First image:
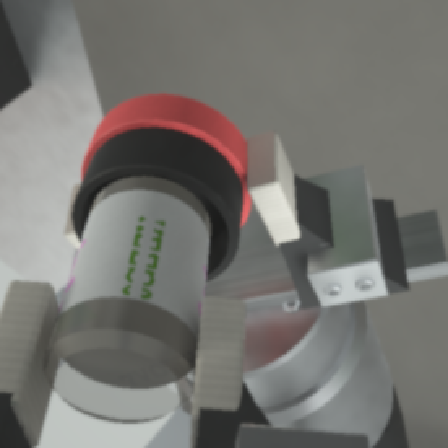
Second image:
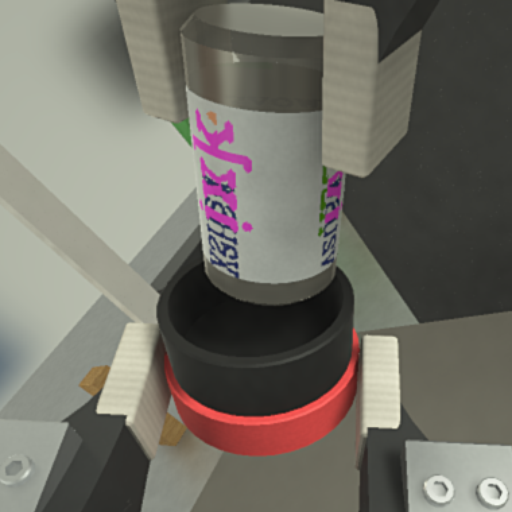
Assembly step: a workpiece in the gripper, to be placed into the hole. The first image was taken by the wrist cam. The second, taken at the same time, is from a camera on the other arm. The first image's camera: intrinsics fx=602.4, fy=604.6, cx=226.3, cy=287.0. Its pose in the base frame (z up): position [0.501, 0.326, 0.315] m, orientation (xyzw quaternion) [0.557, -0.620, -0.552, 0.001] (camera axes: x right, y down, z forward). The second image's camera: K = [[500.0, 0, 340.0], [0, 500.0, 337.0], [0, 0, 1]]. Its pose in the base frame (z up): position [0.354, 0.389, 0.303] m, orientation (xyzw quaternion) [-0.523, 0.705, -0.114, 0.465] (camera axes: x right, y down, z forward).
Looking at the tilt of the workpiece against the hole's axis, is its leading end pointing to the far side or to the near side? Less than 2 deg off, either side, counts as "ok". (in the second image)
ok
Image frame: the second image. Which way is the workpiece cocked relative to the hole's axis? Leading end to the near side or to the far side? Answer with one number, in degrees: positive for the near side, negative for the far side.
0.7
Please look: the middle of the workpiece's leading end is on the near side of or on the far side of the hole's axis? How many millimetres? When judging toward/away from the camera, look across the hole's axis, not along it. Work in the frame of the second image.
Far side, 4.8 mm
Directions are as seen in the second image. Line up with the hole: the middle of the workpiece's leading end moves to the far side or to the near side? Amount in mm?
Near side, 4.8 mm
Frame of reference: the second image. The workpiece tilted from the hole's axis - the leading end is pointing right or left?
Left
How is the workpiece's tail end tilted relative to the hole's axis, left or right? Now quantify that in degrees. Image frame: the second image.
Right, 4.5 deg
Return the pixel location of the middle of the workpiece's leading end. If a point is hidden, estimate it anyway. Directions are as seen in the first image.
[152, 219]
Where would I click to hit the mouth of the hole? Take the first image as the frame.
[155, 234]
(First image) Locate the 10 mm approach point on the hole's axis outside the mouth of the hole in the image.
[146, 267]
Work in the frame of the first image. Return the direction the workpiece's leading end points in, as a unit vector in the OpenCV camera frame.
[0.04, -0.72, 0.70]
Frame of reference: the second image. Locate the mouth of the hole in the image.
[257, 295]
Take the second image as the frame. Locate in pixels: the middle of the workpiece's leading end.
[271, 272]
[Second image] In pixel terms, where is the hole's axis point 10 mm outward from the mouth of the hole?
[251, 250]
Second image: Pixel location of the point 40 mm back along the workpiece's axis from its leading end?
[271, 39]
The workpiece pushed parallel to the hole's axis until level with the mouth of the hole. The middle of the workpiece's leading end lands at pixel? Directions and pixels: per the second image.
[272, 278]
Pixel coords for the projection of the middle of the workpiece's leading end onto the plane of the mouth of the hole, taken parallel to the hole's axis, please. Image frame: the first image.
[153, 214]
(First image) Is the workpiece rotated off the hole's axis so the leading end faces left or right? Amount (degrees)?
Left, 2.5 deg
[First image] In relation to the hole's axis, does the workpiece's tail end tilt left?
No
